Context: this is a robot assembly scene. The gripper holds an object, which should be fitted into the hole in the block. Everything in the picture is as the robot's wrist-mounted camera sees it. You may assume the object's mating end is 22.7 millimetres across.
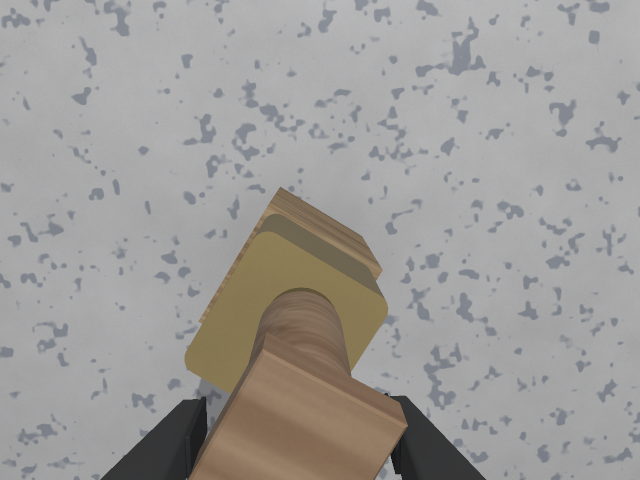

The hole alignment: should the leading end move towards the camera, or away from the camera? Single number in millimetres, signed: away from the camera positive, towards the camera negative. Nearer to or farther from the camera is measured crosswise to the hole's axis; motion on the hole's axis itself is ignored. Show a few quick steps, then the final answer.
Leading end at [300, 332], hole at [301, 323]
Gap along the axis ≈ 24.2 mm
Pushed straight in, it lands at [301, 308]
Its miss has a component of 15.0 px towards the camera
Scale that way ≈ 3.13 px/mm
Offset = 15.0 / 3.13 = 4.8 mm
=> 4.8
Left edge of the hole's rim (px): [264, 322]
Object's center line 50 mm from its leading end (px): [297, 412]
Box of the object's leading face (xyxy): [258, 291, 341, 371]
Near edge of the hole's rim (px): [302, 287]
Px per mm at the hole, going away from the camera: 3.1
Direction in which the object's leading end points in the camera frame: [-0.02, -0.15, 0.99]
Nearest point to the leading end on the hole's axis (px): [300, 349]
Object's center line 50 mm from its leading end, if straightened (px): [297, 412]
